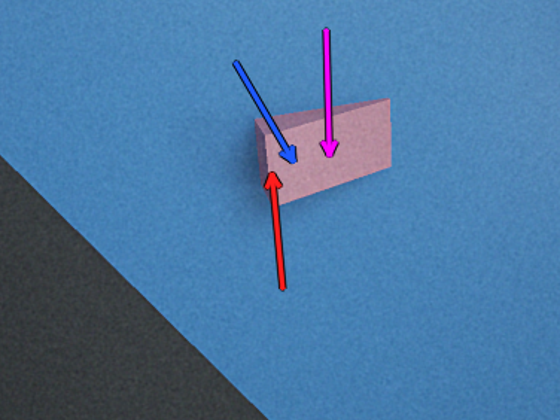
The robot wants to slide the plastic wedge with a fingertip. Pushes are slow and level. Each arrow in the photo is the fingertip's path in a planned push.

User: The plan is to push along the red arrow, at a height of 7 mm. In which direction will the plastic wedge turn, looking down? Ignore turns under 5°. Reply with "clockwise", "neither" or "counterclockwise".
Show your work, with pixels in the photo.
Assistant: The push goes from (282, 288) to (272, 174).
In the photo, it goes mostly up.
The center of mass is at (310, 150).
The push's line passes left of the center of mass.
Pushing up, left of the center of mass, turns it clockwise.
Answer: clockwise
